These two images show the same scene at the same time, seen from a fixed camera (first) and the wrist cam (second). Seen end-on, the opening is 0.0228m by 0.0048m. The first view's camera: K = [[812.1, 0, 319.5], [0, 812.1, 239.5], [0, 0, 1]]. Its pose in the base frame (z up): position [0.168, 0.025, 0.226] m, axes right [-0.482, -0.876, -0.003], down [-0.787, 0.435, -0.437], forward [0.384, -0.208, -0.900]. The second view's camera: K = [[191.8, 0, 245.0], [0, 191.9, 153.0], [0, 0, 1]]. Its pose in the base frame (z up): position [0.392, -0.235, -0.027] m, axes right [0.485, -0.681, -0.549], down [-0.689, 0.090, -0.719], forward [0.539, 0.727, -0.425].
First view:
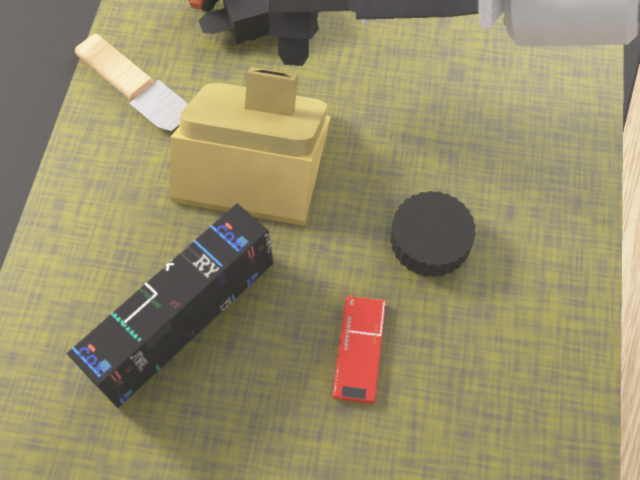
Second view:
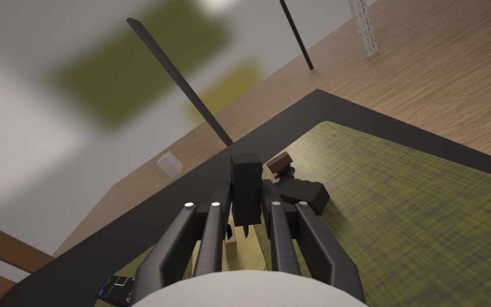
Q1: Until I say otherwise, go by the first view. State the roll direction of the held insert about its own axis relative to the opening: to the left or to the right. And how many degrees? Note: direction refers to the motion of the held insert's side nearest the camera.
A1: Left, 2°

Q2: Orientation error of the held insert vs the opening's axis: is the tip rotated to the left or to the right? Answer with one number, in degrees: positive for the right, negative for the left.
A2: 5

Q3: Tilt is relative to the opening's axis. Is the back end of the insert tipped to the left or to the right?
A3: left

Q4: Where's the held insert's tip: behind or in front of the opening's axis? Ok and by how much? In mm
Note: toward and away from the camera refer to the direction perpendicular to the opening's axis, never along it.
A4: Behind, 12 mm

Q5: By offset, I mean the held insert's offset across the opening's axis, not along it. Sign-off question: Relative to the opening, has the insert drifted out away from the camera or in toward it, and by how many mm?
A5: Out away from the camera, 12 mm

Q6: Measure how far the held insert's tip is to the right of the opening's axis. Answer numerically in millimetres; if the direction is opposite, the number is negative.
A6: 12
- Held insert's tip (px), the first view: (293,65)
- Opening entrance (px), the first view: (272,72)
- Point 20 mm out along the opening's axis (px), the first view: (275,38)
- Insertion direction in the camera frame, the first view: [-0.11, 0.85, 0.51]
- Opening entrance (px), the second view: (229,230)
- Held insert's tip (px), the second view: (245,234)
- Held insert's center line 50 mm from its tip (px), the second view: (245,183)
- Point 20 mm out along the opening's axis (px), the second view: (228,213)
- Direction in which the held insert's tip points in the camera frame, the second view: [0.00, 0.96, 0.29]
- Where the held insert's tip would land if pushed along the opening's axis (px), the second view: (245,235)
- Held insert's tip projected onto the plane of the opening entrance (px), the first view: (293,67)

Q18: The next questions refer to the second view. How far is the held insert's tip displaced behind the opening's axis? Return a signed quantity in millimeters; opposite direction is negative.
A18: -7

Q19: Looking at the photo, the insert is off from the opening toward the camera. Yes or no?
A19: Yes

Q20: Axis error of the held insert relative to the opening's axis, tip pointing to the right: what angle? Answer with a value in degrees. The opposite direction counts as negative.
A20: -1
